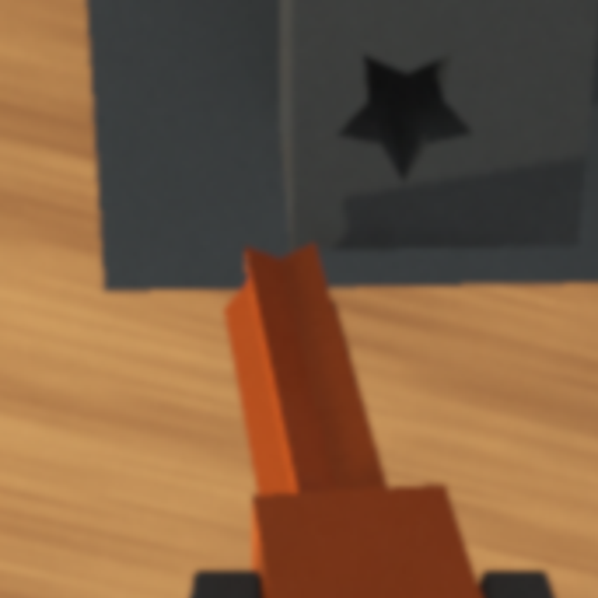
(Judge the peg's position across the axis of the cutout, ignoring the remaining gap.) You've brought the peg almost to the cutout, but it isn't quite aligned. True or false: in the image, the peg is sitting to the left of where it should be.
True
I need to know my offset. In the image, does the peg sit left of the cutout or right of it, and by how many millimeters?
Left of it, 17.6 mm
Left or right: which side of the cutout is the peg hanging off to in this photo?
left
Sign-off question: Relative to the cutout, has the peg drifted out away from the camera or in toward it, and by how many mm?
Out away from the camera, 15.7 mm
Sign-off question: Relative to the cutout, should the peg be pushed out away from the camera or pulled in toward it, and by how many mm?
In toward the camera, 15.7 mm
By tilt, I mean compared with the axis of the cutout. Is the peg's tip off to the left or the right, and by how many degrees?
The left, 4.1°
